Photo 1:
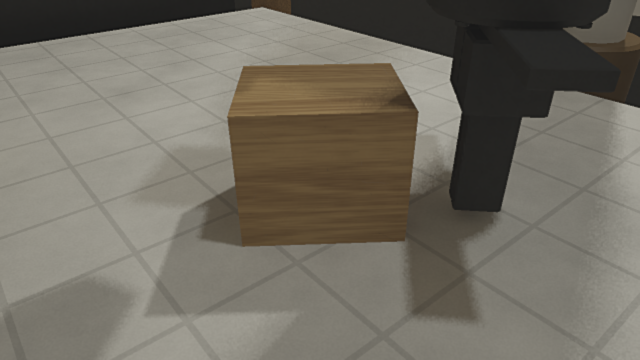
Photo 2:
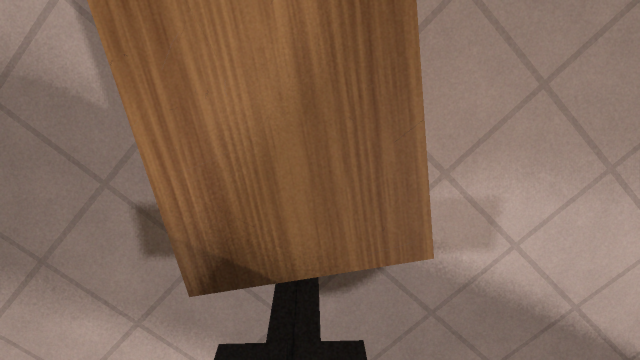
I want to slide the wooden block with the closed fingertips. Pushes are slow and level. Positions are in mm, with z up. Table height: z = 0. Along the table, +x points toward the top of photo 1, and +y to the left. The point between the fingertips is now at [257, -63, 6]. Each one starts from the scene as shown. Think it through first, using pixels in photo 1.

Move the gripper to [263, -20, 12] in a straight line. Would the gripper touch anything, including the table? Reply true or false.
Path of the gripper's tip: [473, 202] to [376, 185]
Height above the table: 6 mm to 12 mm
After 18 mm, a finger hits the wooden block at [414, 106].
Answer: true

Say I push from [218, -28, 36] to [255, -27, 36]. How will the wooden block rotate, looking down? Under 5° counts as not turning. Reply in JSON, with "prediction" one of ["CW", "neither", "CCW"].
Center of mass: [320, 149]
Path: [419, 193] to [399, 145]
Looking along the push, its line passes 32 mm right of the center of mass.
Pushing on the right turns it counterclockwise.
Answer: {"prediction": "CCW"}

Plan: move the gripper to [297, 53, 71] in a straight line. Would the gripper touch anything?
Path of the gripper's tip: [473, 202] to [216, 35]
Height above the table: 6 mm to 71 mm
After 25 mm, a finger hits the wooden block at [408, 95].
Answer: Yes
